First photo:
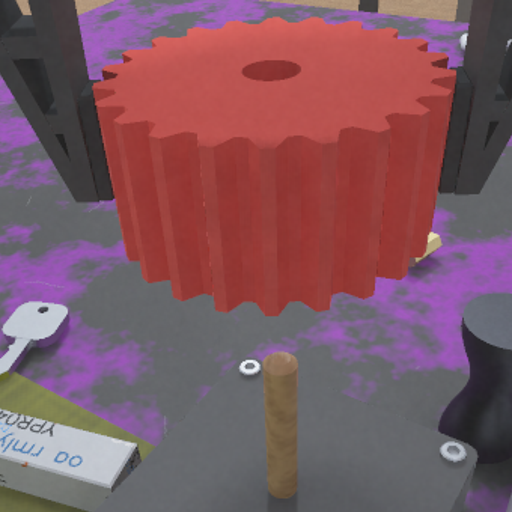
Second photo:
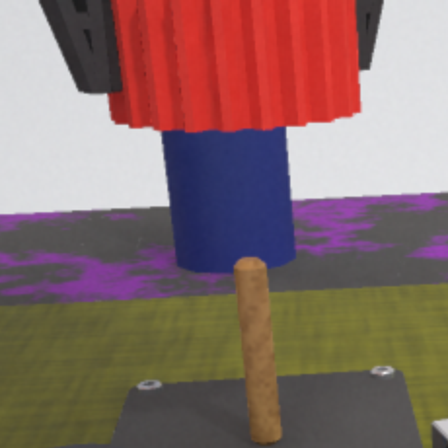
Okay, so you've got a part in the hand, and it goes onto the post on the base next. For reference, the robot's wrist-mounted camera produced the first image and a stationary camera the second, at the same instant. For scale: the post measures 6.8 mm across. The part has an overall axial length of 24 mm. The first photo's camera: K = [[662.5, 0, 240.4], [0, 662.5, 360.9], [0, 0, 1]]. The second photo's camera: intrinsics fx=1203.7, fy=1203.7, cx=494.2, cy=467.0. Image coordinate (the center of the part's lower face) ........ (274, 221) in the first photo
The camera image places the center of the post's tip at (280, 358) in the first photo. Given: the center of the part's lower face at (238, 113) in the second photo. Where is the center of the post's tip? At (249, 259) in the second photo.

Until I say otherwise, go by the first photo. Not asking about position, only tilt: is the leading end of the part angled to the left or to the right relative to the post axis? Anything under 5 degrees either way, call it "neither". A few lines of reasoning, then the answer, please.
Leading end at (274, 221)
20 mm back along its center line: (272, 97)
If it were straight, that would be at (271, 97)
The difference has a component of 0.1 px to the right
At about 7.06 px/mm, that's 0.1 / 7.06 = 0.0 mm
Its upper end leans asin(0.0 / 20) = 0° that way
So: neither
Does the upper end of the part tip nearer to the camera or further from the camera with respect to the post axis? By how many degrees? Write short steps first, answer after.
If it were straight, the part would be seen about 59° from end-on
It's seen about 59° from end-on
Its upper end leans 59 - 59 = 0°
So: 0 degrees
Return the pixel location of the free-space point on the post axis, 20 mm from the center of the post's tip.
(278, 271)
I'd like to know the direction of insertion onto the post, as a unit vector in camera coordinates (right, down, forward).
[0.05, 0.74, 0.67]
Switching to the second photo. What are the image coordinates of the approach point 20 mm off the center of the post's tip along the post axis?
(239, 162)
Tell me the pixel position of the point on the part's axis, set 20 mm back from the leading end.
(228, 7)
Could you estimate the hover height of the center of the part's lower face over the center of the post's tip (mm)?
29.6 mm
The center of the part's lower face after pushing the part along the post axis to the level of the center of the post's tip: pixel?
(252, 259)
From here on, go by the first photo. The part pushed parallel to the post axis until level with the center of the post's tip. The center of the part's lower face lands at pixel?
(277, 356)
